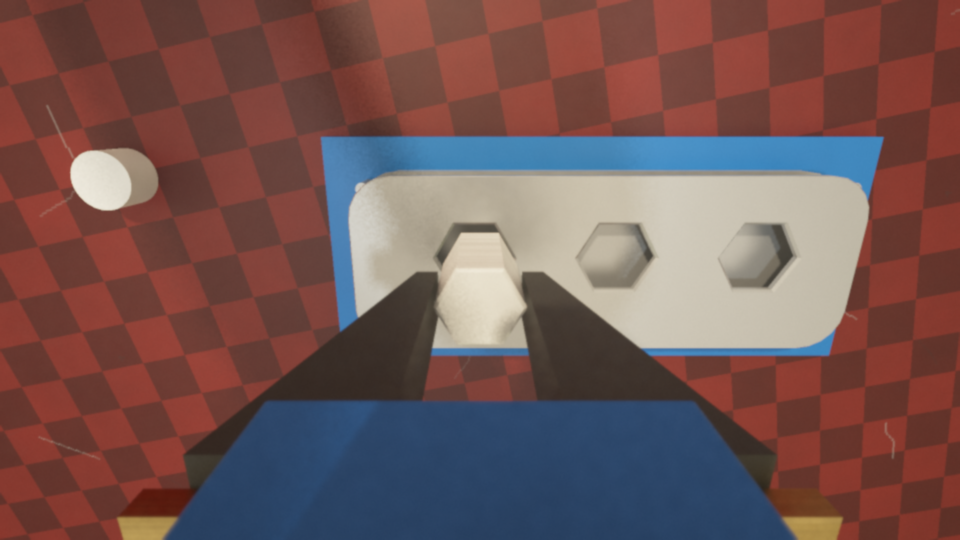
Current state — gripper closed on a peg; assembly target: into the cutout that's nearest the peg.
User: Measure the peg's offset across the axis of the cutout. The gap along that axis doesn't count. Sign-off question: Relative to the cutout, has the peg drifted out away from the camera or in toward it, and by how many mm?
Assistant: Out away from the camera, 0.7 mm

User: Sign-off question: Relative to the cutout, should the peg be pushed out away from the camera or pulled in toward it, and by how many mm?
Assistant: In toward the camera, 0.7 mm

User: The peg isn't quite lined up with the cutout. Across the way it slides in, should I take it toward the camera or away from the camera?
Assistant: toward

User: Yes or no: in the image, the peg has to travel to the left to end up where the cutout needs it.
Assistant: Yes
